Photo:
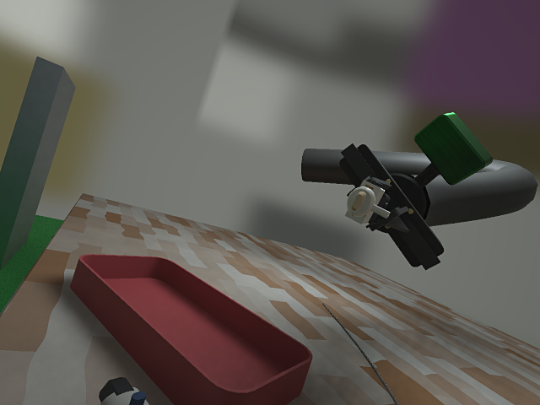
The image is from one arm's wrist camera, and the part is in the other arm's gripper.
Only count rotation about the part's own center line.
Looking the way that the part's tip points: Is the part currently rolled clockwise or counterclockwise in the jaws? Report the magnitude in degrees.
28.6° clockwise
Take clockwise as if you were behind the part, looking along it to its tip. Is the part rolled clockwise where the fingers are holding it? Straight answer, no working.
Yes
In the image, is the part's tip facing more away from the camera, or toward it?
Toward
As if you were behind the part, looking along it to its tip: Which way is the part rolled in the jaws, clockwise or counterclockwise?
Clockwise
